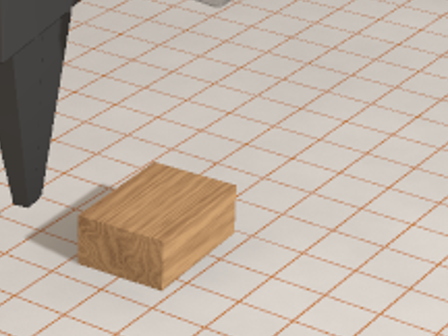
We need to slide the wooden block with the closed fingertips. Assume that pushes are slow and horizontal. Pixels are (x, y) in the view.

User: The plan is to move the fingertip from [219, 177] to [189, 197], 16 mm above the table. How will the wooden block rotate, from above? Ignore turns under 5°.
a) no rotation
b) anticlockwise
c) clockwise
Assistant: a
